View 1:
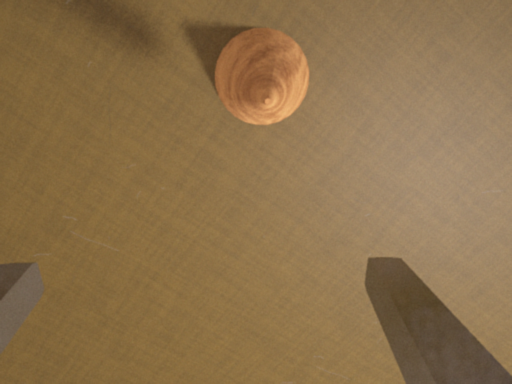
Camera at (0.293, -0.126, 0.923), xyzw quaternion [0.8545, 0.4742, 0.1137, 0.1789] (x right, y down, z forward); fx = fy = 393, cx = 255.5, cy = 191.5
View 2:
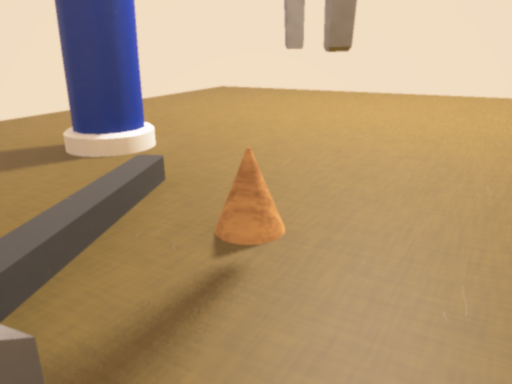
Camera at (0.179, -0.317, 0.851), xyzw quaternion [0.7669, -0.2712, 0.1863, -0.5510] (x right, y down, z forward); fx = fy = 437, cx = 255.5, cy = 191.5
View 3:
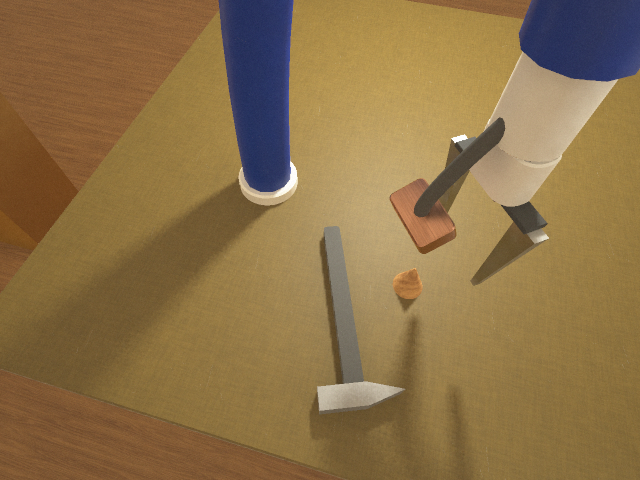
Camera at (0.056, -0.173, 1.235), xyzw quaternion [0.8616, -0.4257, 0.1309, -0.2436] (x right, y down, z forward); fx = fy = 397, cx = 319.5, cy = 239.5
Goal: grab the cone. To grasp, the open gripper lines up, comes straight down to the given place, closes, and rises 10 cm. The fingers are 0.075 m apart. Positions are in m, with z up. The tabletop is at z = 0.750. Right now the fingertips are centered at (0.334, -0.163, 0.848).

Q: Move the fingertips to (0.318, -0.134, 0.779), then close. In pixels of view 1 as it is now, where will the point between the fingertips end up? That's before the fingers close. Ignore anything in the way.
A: (263, 92)

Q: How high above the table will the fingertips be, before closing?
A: 0.029 m

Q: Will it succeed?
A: Yes
